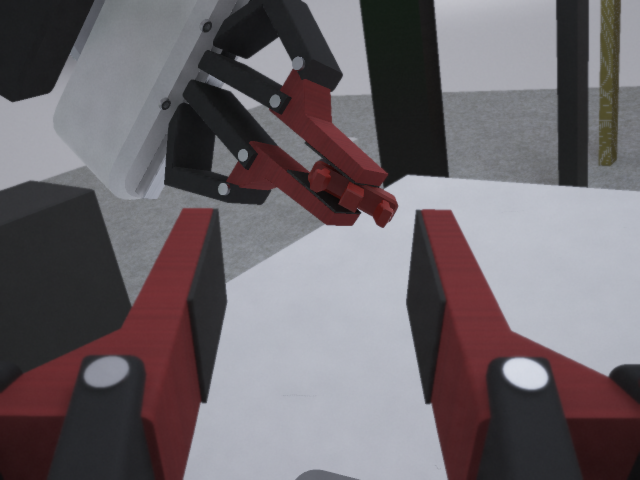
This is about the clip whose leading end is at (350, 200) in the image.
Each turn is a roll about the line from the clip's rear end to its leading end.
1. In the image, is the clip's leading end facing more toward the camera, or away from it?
toward

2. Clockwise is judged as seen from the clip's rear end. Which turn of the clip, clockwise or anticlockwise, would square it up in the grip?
anticlockwise

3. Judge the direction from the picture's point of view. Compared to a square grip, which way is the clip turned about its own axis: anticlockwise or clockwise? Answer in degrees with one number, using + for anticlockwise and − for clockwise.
5.2

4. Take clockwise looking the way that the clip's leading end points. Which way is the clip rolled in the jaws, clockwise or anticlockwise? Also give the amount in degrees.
5.2 deg clockwise
